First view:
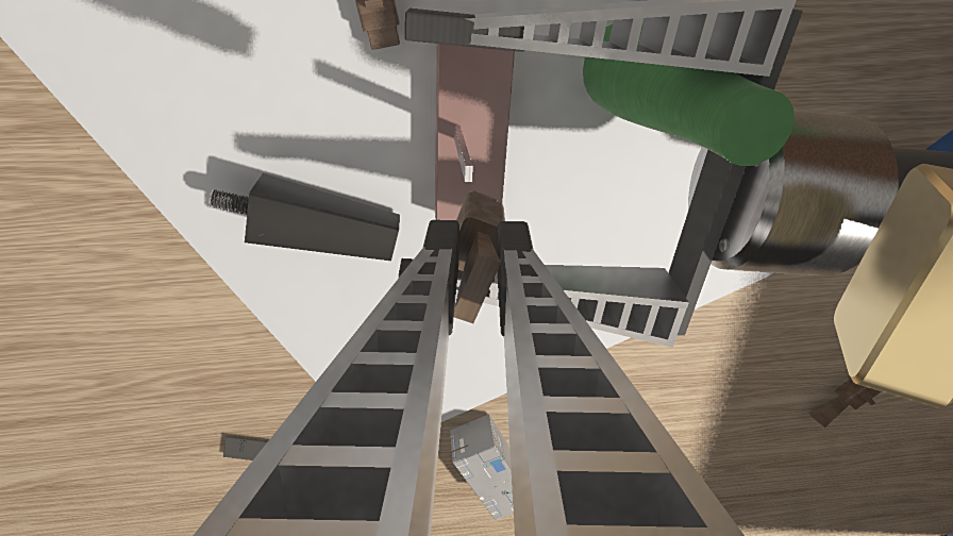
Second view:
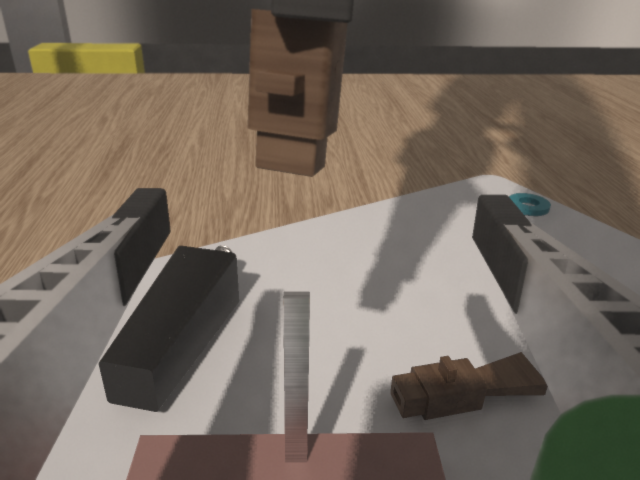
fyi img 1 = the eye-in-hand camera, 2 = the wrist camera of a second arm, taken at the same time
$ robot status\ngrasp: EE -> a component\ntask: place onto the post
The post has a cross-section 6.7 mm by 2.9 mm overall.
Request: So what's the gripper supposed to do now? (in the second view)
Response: Swing the component's rear end 4 degrees left and 7 degrees closer to the camera, pivoting on its leading end. Roll it 18 degrees counterclockwise, as seen from its rear end. Shift the component 1.4 mm right. Then push it straight on.
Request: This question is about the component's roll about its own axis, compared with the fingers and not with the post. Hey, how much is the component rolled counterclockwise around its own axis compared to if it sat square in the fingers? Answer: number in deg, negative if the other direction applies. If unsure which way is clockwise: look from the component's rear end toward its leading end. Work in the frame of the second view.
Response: -20
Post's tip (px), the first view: [468, 174]
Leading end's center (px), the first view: [477, 211]
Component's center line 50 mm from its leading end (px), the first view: [476, 277]
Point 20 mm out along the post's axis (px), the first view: [474, 192]
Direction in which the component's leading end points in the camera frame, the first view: [0.01, -0.44, 0.90]
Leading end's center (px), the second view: [290, 167]
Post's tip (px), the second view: [296, 295]
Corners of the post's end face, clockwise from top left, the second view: [283, 291], [309, 291], [310, 298], [283, 298]
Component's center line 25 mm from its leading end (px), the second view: [298, 46]
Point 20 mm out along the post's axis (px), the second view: [296, 223]
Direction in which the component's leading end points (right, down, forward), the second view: [-0.09, 0.92, 0.38]
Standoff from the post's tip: 33.8 mm
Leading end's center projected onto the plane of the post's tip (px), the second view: [291, 294]
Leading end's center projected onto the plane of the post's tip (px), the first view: [468, 177]
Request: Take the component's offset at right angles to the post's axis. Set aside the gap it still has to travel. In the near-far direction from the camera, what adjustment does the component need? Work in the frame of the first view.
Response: Move it nearer the camera.
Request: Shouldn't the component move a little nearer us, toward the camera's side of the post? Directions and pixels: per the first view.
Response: Yes
